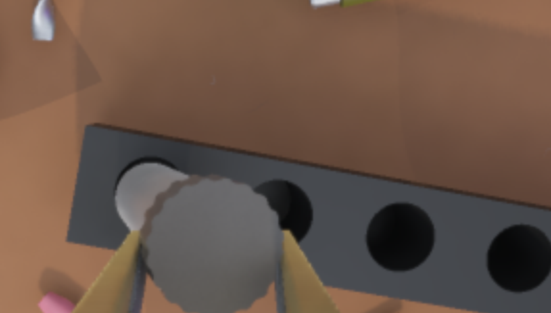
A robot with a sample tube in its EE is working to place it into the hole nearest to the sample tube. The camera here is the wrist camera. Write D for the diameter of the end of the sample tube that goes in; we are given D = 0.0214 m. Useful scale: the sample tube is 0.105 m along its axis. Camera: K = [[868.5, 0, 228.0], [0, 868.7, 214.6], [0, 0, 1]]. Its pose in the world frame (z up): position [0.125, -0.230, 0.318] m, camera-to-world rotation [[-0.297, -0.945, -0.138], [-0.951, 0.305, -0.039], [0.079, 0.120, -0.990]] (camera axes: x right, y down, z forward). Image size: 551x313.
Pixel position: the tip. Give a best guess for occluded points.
(150, 197)
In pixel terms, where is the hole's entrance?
(150, 192)
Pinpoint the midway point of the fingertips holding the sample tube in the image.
(210, 244)
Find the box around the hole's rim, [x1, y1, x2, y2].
[114, 156, 187, 228]
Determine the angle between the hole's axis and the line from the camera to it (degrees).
5°
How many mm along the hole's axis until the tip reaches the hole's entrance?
Unclear when looking along the axis: roughly 0 to 20 mm. A look from the side would settle it.
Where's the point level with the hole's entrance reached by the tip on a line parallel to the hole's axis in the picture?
(150, 196)
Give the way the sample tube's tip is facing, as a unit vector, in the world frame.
[0.03, 0.12, -0.99]
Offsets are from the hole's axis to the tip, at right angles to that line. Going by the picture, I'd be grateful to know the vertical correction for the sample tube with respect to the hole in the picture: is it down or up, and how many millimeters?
Up, 1 mm
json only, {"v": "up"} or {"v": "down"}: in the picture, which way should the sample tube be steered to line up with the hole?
{"v": "up"}
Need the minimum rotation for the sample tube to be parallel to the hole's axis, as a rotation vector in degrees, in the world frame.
[-7, 2, 0]
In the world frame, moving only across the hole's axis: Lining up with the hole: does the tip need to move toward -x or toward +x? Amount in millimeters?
+x, 1 mm
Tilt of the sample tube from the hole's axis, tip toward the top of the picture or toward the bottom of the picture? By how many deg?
0°
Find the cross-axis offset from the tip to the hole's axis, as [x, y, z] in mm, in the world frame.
[1.2, -0.5, 0.0]
